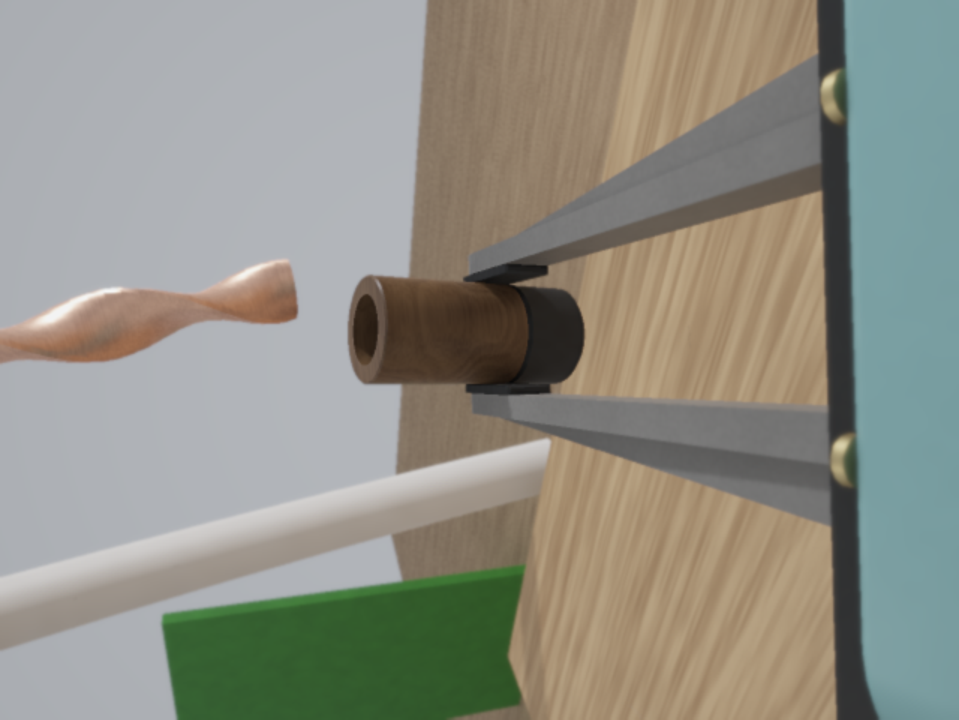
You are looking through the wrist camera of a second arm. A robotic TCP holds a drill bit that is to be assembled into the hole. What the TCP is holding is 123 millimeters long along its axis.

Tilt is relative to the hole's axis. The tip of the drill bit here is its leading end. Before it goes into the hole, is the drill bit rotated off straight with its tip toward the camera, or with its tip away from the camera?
It's rotated with its tip away from the camera.

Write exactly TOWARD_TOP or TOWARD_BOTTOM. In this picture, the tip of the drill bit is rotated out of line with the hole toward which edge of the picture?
TOWARD_TOP

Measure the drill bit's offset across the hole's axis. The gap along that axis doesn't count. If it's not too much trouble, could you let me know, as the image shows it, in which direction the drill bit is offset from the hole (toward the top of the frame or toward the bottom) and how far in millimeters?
Toward the top of the frame, 7.2 mm
